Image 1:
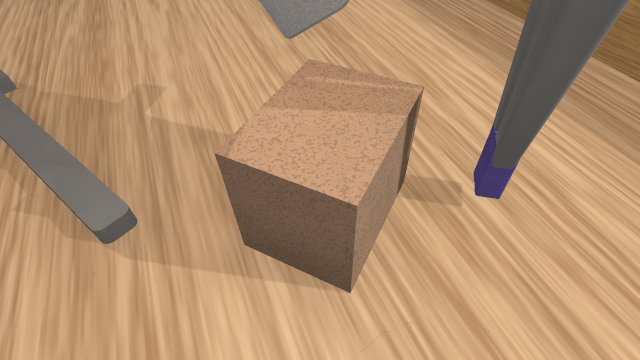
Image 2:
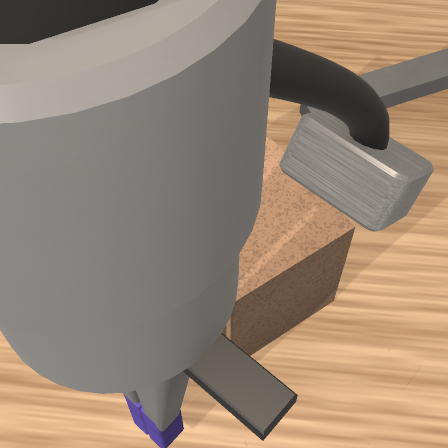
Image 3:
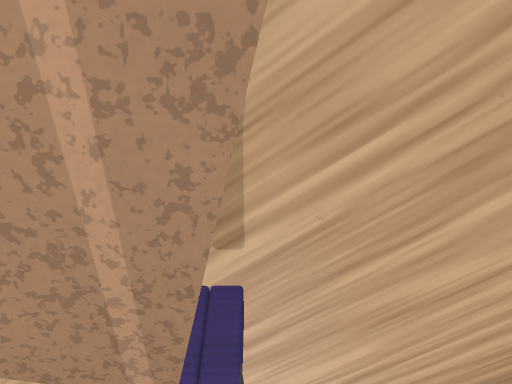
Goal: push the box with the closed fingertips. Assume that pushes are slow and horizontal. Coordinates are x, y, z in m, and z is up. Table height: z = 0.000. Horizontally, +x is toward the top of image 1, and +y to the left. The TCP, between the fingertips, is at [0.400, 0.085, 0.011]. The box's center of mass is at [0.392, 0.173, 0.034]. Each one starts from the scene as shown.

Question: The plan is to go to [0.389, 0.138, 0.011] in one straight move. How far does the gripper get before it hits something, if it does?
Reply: About 0.045 m

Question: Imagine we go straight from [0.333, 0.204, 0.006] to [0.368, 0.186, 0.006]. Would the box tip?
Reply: No

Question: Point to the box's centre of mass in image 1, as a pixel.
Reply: [329, 170]

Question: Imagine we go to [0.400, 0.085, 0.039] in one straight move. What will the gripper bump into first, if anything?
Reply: Nothing

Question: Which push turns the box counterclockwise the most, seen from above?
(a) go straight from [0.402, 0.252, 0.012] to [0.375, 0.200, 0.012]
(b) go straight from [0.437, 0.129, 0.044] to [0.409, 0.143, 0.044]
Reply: (a)

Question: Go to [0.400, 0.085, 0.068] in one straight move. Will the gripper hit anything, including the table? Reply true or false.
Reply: false

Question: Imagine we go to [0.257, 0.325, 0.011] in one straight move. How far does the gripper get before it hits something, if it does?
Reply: About 0.064 m
